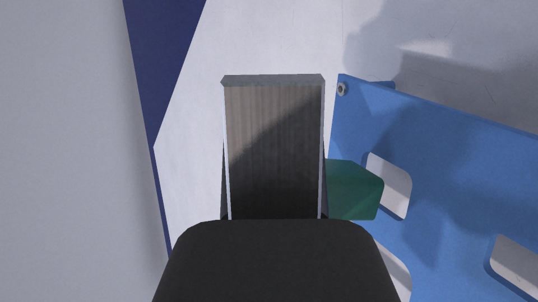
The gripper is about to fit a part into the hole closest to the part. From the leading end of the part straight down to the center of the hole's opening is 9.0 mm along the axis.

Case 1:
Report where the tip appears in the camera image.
(360, 189)
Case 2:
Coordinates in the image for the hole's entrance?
(382, 184)
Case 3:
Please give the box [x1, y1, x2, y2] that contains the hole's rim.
[356, 148, 414, 225]
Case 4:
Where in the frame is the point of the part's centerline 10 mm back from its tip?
(339, 188)
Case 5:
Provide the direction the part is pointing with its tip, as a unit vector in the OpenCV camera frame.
[0.90, 0.08, 0.42]
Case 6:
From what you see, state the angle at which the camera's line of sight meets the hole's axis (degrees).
49°
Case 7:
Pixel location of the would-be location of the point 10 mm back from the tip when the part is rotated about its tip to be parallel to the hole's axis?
(339, 193)
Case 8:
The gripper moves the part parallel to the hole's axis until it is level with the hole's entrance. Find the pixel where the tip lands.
(378, 185)
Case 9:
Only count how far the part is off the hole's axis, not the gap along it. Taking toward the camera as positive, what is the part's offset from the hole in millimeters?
-2 mm
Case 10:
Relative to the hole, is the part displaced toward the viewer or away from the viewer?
Away from the viewer
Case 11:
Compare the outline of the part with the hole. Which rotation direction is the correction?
Clockwise
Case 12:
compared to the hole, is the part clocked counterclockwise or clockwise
counterclockwise
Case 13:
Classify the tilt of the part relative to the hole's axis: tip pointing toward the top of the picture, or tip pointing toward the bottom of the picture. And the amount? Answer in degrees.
Down, 11°
